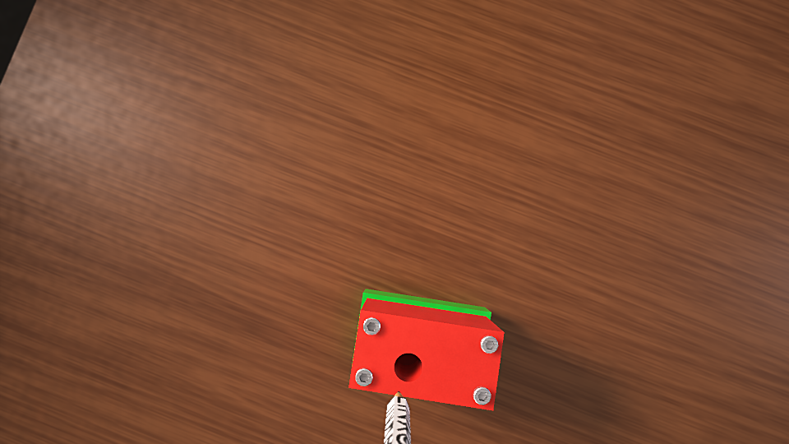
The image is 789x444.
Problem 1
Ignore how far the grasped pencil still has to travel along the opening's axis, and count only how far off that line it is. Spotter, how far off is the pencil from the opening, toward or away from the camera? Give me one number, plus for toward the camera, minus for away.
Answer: -1.2 mm

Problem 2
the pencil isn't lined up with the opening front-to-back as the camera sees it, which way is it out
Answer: back, away from the camera

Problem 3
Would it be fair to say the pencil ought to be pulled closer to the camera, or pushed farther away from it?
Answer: pulled

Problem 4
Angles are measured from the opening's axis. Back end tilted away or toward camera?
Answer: away

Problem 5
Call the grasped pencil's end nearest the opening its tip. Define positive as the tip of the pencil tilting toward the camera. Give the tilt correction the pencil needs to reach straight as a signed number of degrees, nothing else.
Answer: -3

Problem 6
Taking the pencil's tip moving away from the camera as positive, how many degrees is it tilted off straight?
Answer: -3°

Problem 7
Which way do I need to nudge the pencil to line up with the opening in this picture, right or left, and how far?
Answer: Right, 3.9 mm
